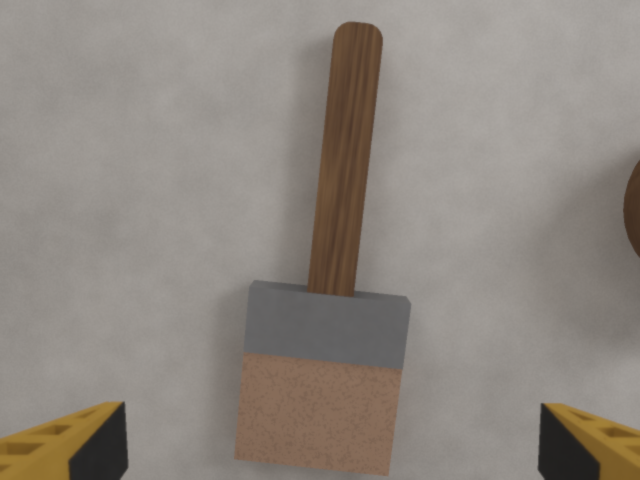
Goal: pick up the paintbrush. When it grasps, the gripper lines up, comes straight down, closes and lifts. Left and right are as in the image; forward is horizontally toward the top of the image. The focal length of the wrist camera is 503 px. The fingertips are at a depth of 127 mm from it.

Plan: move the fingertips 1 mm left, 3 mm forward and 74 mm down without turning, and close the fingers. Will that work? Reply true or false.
true

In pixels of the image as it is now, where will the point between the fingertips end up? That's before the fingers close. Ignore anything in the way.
(327, 334)

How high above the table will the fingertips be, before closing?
6 mm

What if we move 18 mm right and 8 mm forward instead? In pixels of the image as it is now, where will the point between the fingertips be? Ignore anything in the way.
(402, 407)

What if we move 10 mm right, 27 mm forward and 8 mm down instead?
(369, 323)

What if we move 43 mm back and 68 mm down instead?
(330, 451)

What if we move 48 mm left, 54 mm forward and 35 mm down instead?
(175, 214)
